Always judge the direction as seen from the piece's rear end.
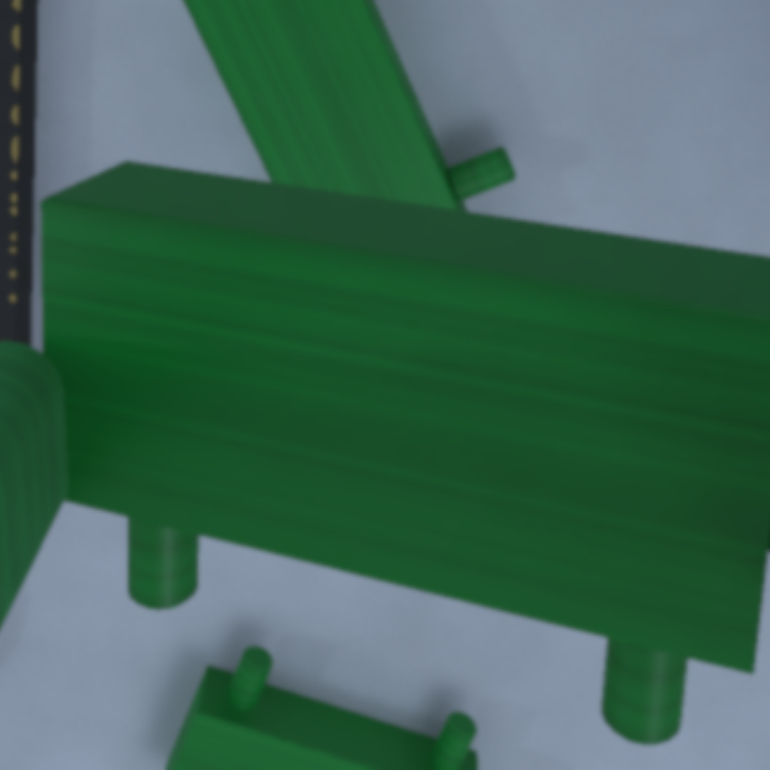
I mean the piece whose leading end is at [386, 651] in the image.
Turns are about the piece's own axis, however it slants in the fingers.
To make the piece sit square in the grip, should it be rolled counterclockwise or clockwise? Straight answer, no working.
Counterclockwise
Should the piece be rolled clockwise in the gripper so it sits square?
No
